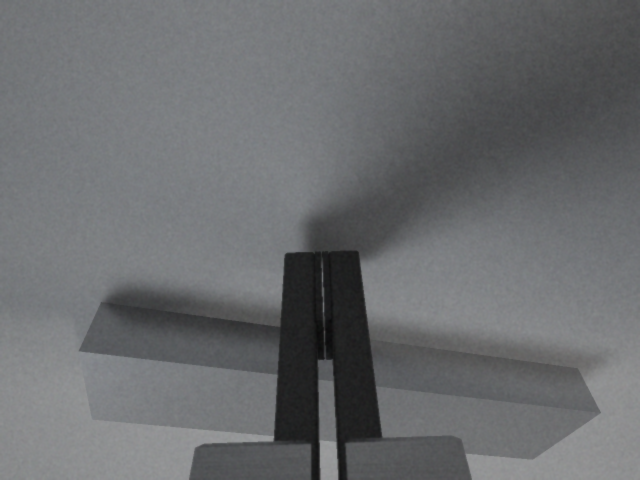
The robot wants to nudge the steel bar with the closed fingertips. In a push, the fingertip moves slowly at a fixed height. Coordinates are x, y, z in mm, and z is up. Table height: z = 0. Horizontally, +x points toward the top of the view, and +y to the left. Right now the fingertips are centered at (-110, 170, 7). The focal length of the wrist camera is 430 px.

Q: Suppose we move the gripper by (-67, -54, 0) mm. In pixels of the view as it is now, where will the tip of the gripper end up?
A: (476, 403)

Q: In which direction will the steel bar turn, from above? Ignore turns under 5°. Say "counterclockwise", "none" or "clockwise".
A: clockwise

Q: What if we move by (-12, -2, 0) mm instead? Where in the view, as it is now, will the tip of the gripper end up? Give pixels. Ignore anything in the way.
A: (331, 303)

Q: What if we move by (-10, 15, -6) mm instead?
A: (265, 282)

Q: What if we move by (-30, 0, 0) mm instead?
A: (321, 345)

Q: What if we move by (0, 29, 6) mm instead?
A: (197, 292)
